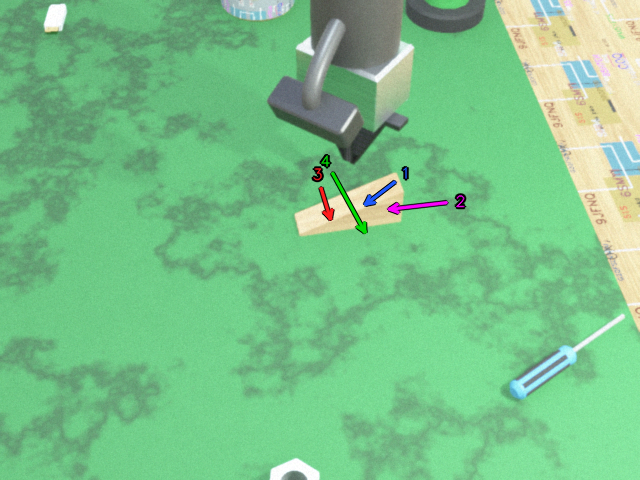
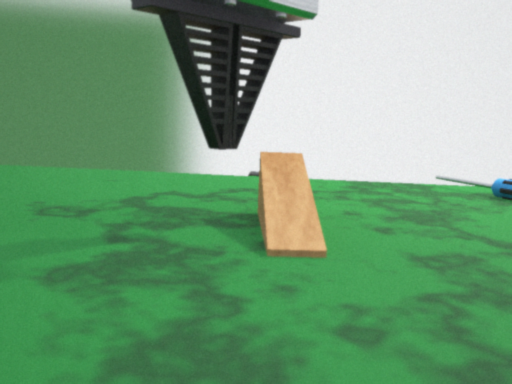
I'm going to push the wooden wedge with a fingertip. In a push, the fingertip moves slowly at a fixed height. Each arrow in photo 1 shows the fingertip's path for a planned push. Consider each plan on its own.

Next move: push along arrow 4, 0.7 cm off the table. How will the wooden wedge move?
It slides, and turns counterclockwise by about 40° (seen from above).

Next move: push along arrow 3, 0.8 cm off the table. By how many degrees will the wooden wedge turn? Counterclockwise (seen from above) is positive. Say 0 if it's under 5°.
29
